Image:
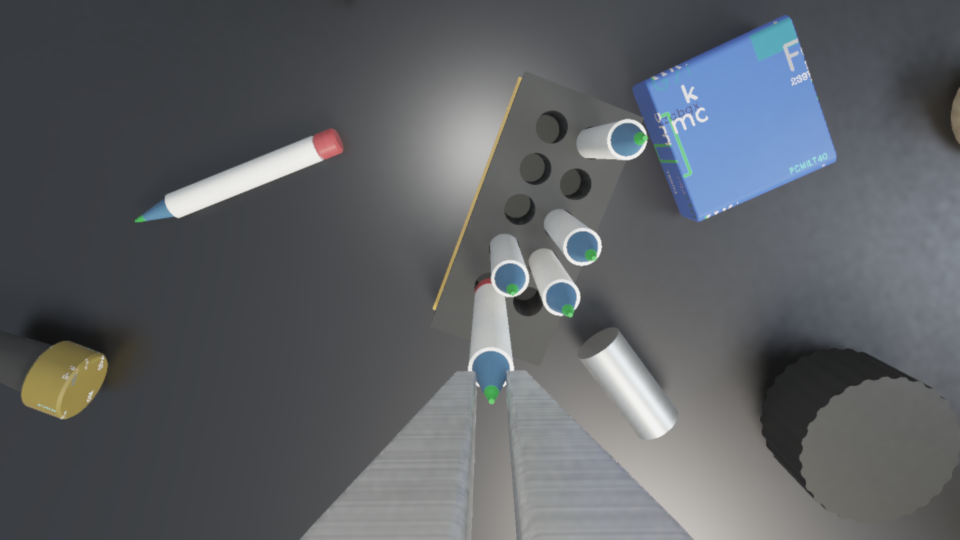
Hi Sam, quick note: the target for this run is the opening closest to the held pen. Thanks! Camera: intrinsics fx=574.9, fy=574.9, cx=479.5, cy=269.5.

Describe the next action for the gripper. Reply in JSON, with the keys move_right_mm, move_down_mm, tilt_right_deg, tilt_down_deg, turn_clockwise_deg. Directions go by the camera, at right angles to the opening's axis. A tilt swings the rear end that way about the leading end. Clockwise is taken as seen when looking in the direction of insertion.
{"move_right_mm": 0.0, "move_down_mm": -0.2, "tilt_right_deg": 0, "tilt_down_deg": 0, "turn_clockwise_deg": 0}
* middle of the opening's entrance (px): (489, 287)
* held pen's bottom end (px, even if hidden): (489, 292)
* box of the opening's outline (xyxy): [474, 272, 504, 302]
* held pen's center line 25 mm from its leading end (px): (489, 312)
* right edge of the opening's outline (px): (504, 287)
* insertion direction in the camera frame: [0.01, -0.20, 0.98]
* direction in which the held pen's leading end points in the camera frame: [0.01, -0.20, 0.98]
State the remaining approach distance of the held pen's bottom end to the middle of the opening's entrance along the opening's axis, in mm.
Can't tell exactly when looking along the axis: roughly 0 to 18 mm. A side view would help.
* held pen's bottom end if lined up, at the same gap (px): (489, 291)
